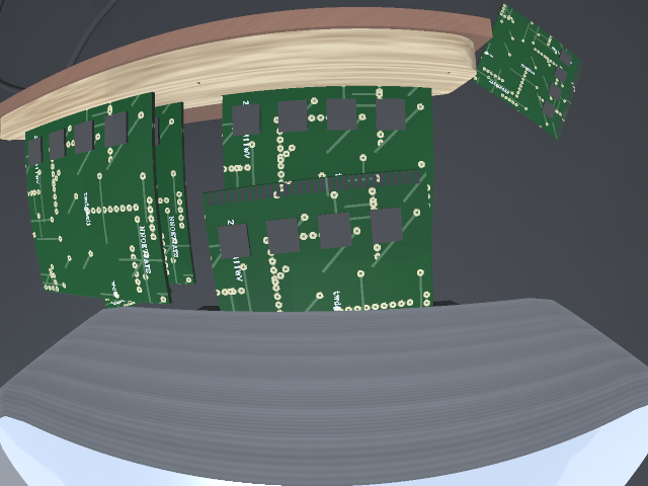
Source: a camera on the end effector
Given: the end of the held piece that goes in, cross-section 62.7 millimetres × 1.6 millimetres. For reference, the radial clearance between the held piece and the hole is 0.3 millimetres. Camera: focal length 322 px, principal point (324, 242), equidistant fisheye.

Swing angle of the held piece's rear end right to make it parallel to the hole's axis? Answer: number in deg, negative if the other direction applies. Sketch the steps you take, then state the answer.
Leading end at (312, 178)
30 mm back along its center line: (323, 286)
If it were straight, that would be at (315, 283)
The difference has a component of 8.5 px right
At about 3.51 px/mm, that's 8.5 / 3.51 = 2.4 mm
Its rear end leans asin(2.4 / 30) = 5° that way, so its leading end points left
Answer: -5

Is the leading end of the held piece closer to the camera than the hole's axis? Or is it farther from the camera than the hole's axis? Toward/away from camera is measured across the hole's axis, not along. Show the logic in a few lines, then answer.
Leading end at (312, 178), hole at (320, 70)
Gap along the axis ≈ 26.9 mm
Pushed straight in, it lands at (309, 81)
Its miss has a component of 10.9 px farther from the camera
Scale that way ≈ 1.07 px/mm
Offset = 10.9 / 1.07 = 10.2 mm
Answer: Farther

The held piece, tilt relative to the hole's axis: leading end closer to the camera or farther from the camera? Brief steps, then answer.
Leading end at (312, 178)
30 mm back along its center line: (323, 286)
If it were straight, that would be at (315, 283)
The difference has a component of 3.0 px closer to the camera
At about 1.24 px/mm, that's 3.0 / 1.24 = 2.4 mm
Its rear end leans asin(2.4 / 30) = 5° that way, so its leading end points farther from the camera
Answer: Farther

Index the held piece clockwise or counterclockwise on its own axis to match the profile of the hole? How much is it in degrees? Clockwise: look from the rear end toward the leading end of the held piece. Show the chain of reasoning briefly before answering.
Across its leading end, its midline runs from (206, 192) to (421, 168)
Matched to the hole, that would run from (208, 192) to (423, 168)
So it's rolled about 4° clockwise
Answer: 4° counterclockwise

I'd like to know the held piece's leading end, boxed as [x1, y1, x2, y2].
[205, 168, 422, 192]

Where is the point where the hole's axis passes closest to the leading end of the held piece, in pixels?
(322, 179)

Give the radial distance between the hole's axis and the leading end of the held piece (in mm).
10.6
